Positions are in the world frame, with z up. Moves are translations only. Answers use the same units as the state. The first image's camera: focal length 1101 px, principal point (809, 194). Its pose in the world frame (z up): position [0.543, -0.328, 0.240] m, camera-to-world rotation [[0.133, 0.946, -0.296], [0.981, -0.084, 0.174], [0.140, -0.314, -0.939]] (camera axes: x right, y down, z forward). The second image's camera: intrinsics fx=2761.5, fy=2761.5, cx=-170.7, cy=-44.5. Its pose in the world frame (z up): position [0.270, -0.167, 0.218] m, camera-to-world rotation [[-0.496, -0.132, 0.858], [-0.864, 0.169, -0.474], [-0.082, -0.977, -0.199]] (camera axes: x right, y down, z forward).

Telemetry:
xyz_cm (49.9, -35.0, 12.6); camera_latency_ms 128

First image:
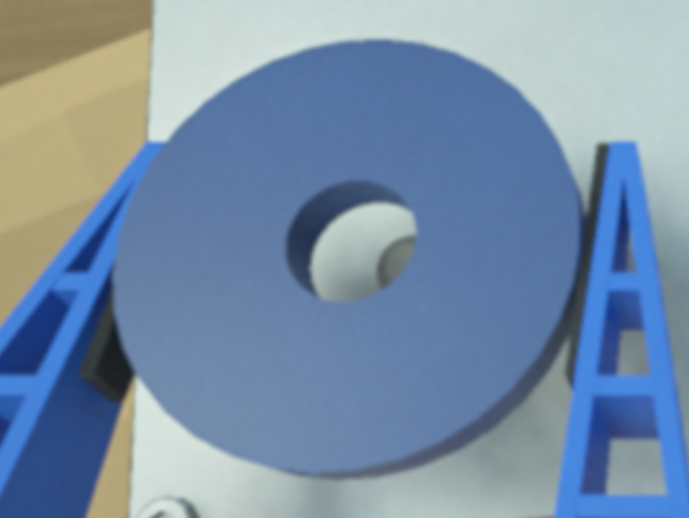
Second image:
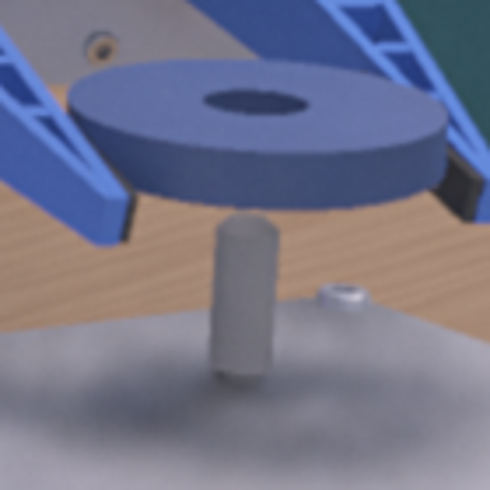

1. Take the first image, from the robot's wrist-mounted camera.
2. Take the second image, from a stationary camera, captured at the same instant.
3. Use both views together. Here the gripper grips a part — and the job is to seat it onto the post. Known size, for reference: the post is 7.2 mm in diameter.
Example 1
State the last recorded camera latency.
128 ms

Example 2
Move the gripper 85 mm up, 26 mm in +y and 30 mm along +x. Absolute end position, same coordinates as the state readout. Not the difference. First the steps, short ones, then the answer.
Now at (49.9, -35.0, 12.6)
Move by (3.0, 2.6, 8.5)
x: 49.9 + 3.0 = 52.9
y: -35.0 + 2.6 = -32.4
z: 12.6 + 8.5 = 21.1
So: (52.9, -32.4, 21.1)
